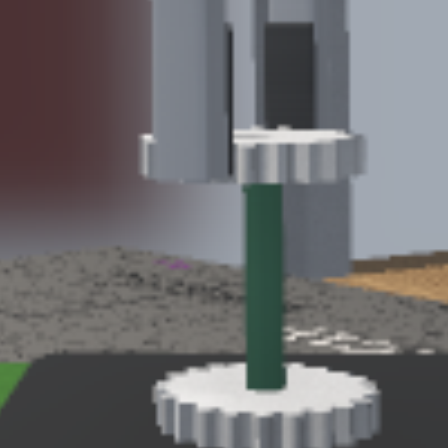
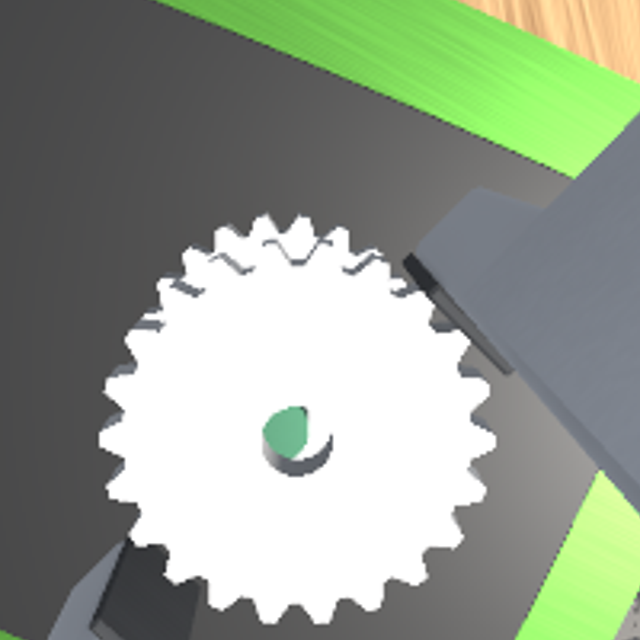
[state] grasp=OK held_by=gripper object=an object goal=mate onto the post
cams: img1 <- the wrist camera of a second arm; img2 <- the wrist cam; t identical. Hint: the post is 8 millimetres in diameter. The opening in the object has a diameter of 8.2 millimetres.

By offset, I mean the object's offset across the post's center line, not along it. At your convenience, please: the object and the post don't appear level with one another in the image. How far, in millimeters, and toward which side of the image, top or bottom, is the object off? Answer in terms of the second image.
Toward the top, 0.7 mm
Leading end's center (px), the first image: (252, 173)
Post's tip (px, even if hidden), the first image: (262, 172)
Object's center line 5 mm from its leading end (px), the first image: (251, 148)
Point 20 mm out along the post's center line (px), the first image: (261, 73)
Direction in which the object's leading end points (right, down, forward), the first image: [0.02, 1.00, 0.01]
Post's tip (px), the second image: (275, 430)
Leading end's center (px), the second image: (297, 425)
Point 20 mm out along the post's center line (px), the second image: (271, 479)
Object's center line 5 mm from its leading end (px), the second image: (296, 436)
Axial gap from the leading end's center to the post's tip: 0.2 mm
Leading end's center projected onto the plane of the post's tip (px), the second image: (297, 425)
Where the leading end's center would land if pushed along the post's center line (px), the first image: (252, 173)
